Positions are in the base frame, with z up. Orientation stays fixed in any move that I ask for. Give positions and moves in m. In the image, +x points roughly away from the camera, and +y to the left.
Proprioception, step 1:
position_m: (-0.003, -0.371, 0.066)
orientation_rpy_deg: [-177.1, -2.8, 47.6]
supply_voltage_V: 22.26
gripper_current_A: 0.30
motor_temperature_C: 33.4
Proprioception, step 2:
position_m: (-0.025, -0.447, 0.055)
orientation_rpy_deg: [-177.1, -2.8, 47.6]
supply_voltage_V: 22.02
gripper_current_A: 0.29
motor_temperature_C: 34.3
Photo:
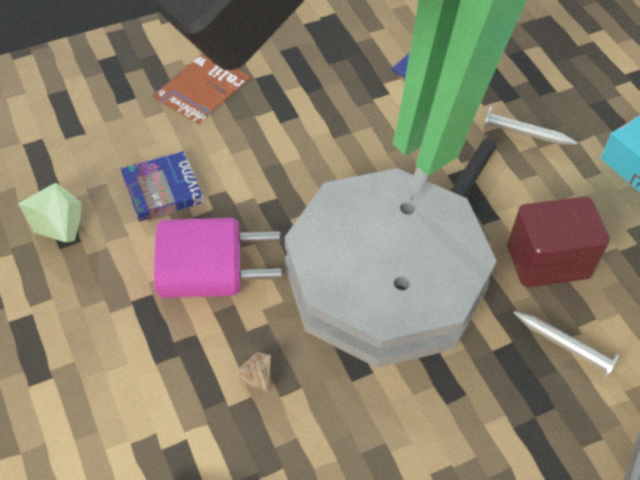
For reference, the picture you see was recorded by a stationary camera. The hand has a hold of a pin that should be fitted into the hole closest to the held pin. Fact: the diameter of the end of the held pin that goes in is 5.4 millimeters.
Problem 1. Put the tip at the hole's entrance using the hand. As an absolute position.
(-0.027, -0.446, 0.052)
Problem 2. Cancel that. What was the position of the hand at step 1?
(-0.003, -0.371, 0.066)
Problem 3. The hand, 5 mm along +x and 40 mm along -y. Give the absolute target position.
(-0.020, -0.487, 0.055)
